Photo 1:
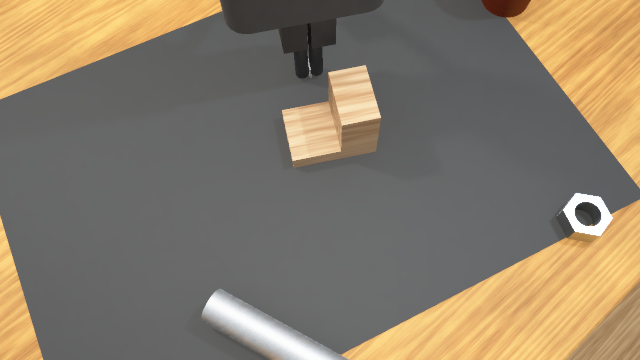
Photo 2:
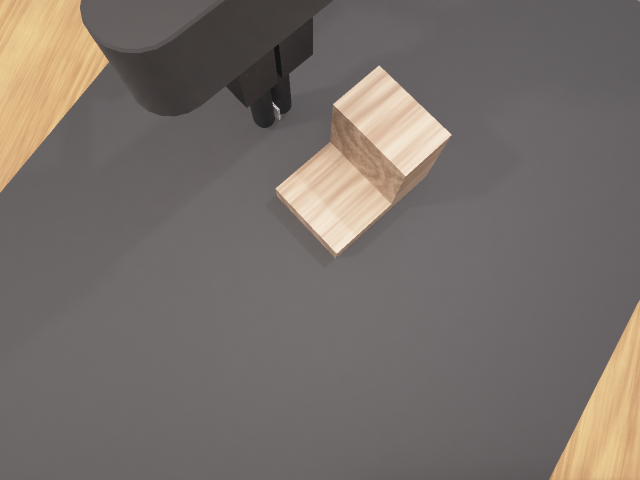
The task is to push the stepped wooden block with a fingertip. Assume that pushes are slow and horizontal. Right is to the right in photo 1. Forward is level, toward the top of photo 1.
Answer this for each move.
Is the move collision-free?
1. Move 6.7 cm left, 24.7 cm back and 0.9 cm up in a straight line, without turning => No
